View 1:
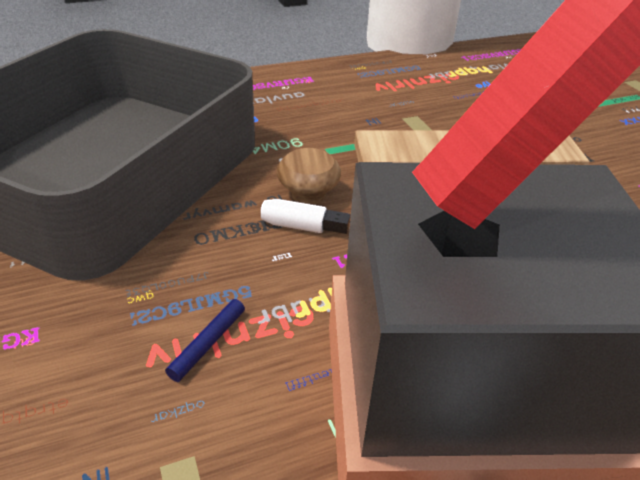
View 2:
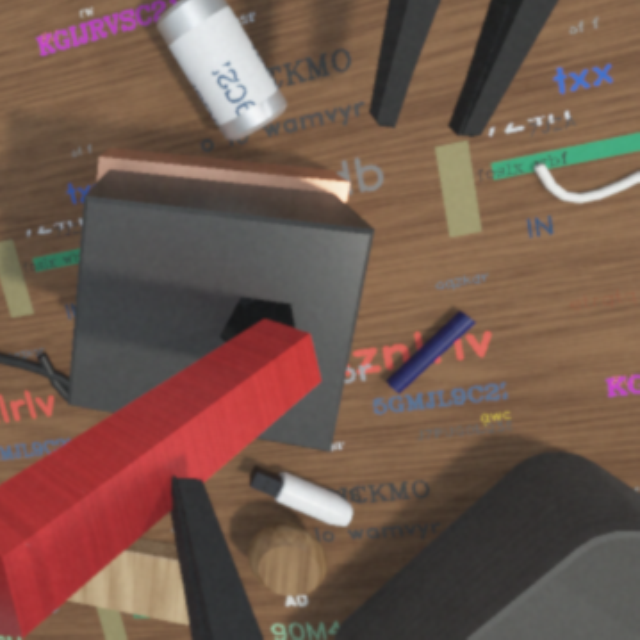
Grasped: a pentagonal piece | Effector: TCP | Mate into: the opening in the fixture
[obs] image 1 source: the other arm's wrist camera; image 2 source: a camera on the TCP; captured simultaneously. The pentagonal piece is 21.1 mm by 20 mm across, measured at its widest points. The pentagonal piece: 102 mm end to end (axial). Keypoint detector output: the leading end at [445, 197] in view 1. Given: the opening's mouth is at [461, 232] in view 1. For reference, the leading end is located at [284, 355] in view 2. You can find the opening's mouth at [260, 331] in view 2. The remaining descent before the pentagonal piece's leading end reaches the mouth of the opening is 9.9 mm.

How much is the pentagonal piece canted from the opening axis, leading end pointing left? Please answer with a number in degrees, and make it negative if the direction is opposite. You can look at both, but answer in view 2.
-34

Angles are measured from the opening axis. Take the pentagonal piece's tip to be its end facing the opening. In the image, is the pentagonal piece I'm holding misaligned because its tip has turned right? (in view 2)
Yes

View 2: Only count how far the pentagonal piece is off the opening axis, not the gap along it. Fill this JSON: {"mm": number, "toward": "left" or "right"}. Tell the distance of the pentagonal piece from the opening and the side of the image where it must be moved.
{"mm": 5, "toward": "left"}

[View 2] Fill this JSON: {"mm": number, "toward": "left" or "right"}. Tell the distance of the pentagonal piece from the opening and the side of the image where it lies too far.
{"mm": 5, "toward": "right"}

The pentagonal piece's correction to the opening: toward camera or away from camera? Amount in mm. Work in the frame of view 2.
Toward camera, 4 mm.

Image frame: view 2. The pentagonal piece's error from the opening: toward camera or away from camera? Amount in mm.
Away from camera, 4 mm.

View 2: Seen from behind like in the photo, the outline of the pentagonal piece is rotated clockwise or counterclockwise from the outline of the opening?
counterclockwise
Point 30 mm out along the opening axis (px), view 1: [487, 132]
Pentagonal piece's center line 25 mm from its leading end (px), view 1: [517, 122]
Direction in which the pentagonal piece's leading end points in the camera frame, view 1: [-0.59, 0.69, 0.43]
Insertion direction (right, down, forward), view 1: [-0.04, 0.76, 0.64]
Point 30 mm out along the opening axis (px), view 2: [272, 380]
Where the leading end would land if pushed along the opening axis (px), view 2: [280, 340]
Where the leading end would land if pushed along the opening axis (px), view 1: [439, 227]

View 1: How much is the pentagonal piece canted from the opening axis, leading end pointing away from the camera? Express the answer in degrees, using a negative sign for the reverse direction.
-19

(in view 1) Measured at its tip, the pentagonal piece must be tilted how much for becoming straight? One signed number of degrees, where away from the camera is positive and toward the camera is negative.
+19°

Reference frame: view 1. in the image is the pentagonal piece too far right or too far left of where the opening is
too far left

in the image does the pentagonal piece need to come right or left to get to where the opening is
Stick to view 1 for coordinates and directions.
right
